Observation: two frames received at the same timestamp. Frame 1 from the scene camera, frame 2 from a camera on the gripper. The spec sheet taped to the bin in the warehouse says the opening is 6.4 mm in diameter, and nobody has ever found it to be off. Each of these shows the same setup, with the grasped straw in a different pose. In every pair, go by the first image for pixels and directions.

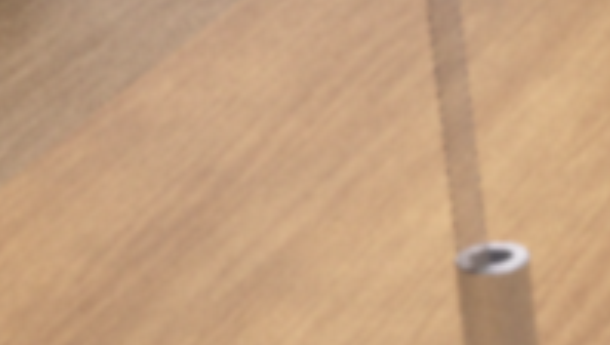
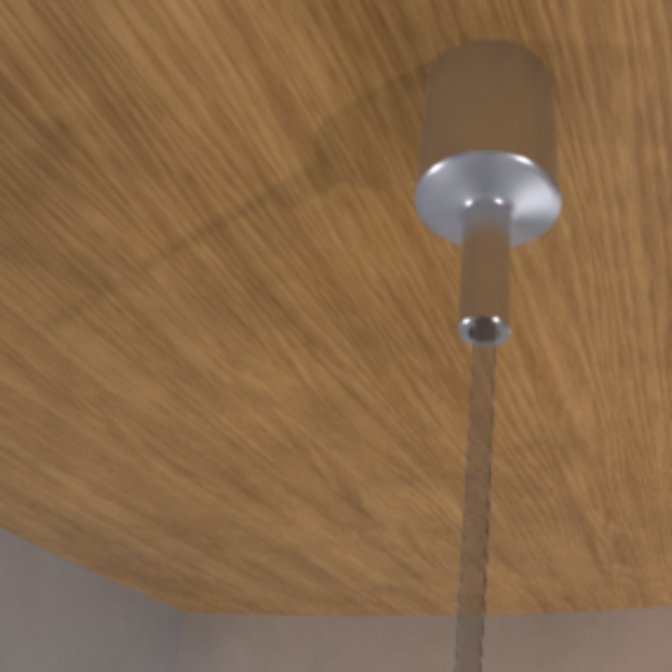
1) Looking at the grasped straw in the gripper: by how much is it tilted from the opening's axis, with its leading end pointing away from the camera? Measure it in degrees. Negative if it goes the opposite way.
2

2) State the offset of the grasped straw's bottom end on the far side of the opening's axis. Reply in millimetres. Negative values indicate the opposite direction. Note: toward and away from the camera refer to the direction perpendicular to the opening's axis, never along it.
-2.7

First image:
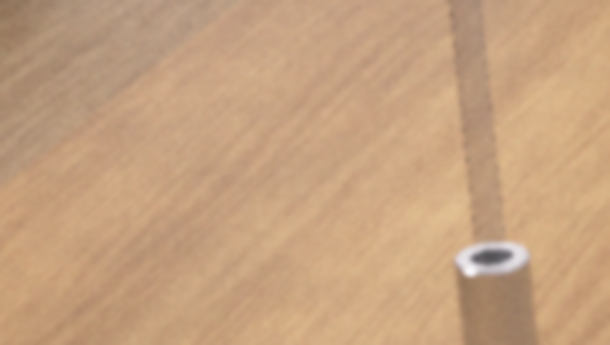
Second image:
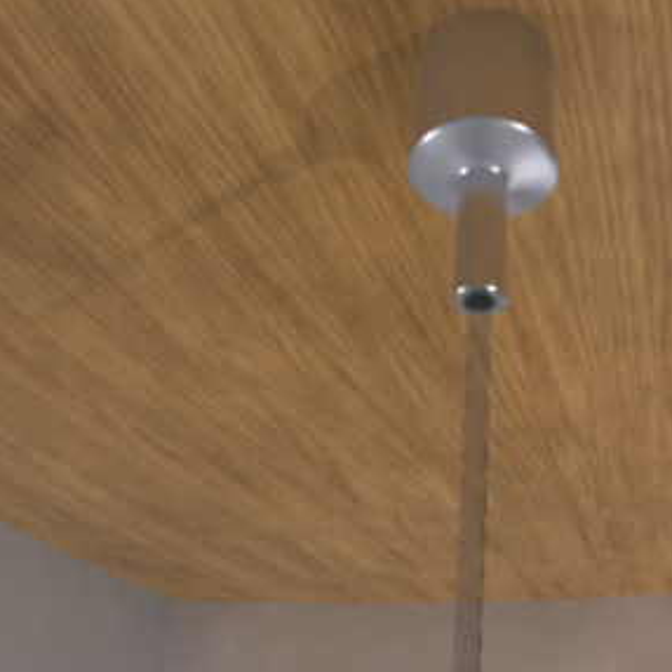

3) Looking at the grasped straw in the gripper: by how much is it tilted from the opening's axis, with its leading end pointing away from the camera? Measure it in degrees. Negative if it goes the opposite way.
0

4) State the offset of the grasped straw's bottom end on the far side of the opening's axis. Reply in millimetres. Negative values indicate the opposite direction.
0.0
